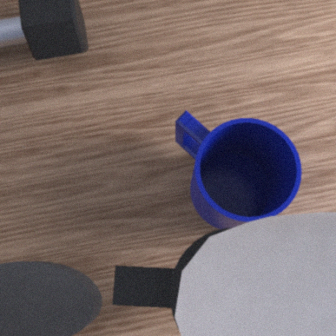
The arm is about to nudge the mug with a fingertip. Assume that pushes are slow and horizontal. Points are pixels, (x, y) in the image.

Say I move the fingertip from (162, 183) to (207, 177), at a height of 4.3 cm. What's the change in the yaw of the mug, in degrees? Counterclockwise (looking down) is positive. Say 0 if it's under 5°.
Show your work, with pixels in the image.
In the image, it goes mostly right.
The center of mass is at (231, 176).
The push's line passes through the center of mass.
Pushing right, through the center of mass, slides it with almost no turn.
Answer: 0
